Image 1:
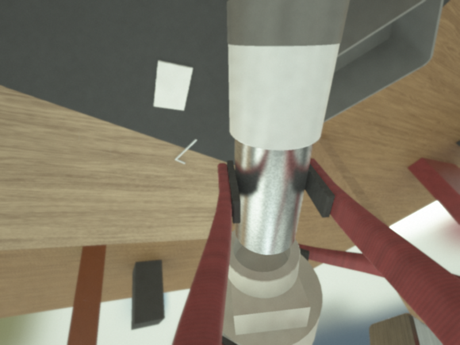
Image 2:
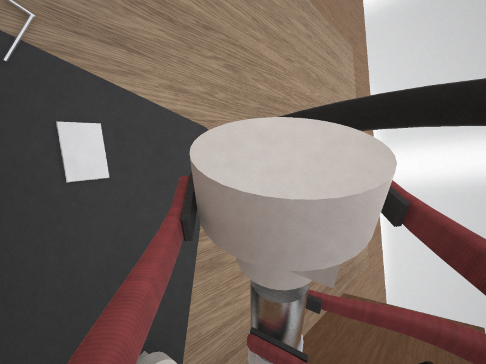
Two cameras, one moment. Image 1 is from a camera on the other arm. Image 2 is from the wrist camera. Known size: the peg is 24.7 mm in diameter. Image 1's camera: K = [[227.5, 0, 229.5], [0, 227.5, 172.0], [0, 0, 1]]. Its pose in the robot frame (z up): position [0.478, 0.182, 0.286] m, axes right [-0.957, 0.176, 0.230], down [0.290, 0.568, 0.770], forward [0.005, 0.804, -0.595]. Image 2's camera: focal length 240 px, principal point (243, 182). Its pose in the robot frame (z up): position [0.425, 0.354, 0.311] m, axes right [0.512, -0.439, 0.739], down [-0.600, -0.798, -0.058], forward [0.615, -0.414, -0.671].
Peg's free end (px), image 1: (264, 229)
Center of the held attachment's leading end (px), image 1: (261, 247)
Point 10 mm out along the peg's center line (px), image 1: (263, 246)
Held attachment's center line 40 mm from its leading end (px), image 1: (260, 299)
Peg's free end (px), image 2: (279, 276)
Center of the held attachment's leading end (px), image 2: (277, 252)
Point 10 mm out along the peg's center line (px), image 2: (280, 259)
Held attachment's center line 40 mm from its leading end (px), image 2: (285, 163)
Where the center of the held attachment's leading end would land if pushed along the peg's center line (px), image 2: (276, 274)
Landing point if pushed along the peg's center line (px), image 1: (262, 227)
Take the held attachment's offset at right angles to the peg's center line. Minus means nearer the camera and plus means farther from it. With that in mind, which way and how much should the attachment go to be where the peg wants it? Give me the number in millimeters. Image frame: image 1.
-1 mm
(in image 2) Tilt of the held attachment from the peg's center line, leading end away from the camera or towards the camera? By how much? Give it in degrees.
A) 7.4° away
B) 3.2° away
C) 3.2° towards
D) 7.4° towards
B
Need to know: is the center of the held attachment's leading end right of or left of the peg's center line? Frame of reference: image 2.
Left
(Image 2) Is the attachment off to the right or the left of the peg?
It's off to the left.
